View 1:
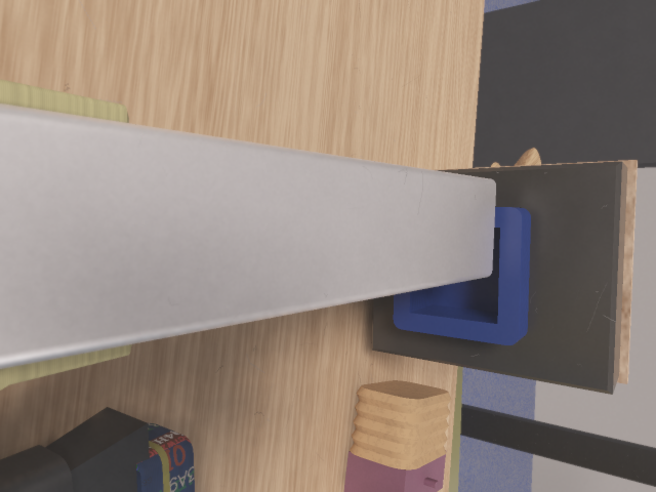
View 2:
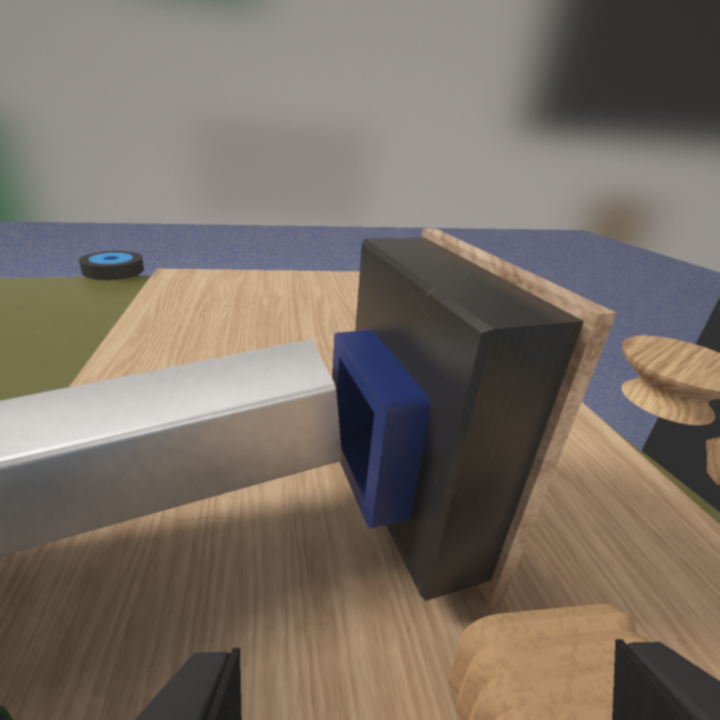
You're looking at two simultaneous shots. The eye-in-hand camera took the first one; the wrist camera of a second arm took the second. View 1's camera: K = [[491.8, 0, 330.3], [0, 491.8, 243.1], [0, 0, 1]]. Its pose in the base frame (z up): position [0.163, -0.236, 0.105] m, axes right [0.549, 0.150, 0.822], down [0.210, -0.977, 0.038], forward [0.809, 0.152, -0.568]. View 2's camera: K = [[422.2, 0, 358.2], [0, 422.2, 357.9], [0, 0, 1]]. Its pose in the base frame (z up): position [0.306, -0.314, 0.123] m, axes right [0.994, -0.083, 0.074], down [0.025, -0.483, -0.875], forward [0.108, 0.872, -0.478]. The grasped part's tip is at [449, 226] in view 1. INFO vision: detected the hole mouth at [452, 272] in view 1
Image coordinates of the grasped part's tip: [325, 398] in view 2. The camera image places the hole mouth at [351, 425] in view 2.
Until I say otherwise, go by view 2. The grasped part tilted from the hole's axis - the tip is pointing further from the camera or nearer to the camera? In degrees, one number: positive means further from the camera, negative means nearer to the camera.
-5
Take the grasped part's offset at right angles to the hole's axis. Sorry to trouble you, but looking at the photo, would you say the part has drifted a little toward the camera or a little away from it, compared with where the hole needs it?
away
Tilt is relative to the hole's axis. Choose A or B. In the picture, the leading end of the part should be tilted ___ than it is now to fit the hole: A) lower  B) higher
A
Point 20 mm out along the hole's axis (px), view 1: [427, 278]
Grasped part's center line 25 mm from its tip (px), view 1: [406, 227]
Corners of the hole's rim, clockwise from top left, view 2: [339, 356], [374, 413], [364, 500], [334, 434]
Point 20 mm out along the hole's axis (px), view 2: [283, 436]
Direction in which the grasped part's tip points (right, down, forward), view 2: [0.94, -0.21, 0.26]
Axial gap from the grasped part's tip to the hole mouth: 3.7 mm
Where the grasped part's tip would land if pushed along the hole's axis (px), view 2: [336, 396]
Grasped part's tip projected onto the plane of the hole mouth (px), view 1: [453, 226]
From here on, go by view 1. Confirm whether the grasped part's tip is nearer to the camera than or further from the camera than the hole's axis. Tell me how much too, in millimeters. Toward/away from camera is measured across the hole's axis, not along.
Nearer, 2.8 mm
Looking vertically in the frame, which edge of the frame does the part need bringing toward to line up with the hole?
The bottom edge
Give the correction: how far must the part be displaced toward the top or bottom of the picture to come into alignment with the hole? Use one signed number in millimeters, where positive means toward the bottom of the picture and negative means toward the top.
+15.0 mm
